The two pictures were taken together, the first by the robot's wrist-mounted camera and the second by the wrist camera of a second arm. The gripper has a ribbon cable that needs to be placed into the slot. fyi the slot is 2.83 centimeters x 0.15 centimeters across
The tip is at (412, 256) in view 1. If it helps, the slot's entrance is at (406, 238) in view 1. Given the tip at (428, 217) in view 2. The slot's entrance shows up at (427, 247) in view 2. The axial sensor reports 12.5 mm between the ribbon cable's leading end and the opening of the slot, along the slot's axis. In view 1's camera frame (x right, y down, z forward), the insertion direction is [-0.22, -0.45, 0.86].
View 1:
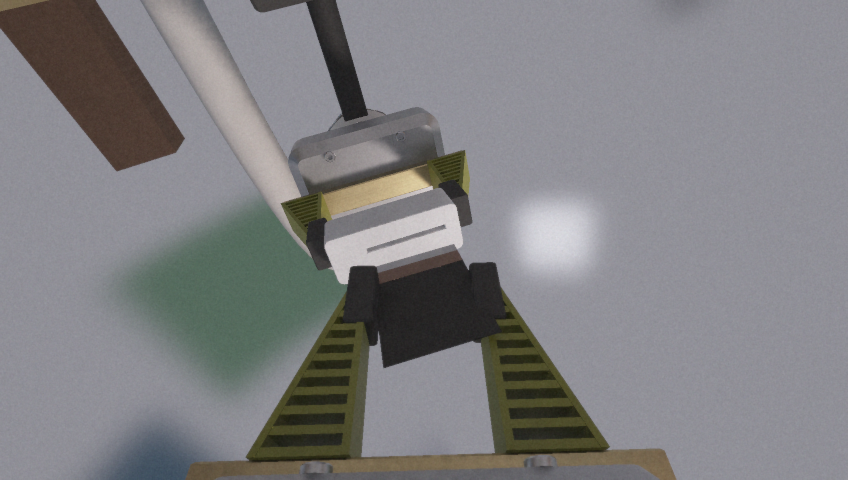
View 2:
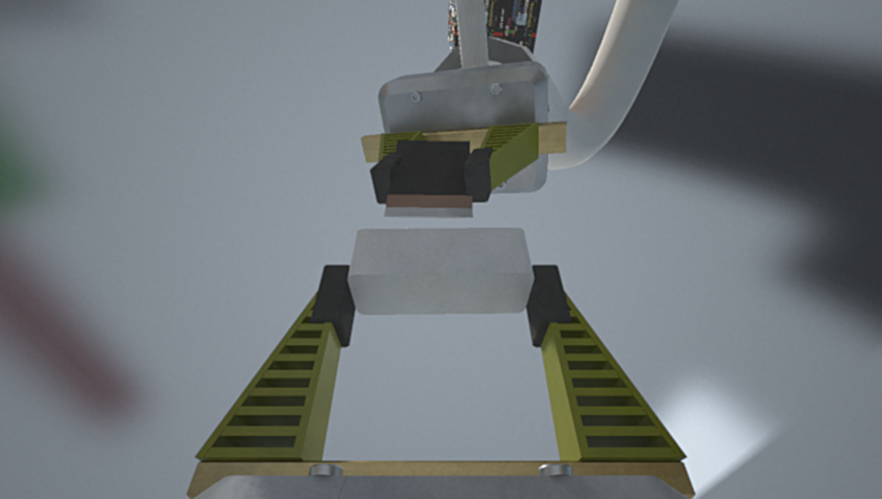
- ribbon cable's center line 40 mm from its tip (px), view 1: (441, 344)
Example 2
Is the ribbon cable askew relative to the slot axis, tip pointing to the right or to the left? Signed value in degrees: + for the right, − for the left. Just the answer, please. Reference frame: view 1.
2.1
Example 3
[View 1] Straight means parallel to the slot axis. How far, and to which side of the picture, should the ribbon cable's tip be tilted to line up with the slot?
2.1° to the left
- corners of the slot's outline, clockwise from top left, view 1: (366, 249), (444, 224), (445, 228), (367, 252)
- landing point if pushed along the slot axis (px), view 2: (428, 247)
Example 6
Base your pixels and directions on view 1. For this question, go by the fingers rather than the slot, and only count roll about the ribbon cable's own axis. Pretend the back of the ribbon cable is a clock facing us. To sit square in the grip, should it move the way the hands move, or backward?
It should move the way the hands move, 11.2°.
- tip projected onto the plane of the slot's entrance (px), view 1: (405, 238)
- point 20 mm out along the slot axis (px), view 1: (418, 268)
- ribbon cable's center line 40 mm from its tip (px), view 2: (433, 143)
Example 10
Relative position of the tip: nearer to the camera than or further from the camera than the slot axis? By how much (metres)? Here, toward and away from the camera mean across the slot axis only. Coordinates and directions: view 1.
further, 0.0001 m
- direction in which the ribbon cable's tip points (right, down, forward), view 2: [-0.03, 0.75, -0.66]
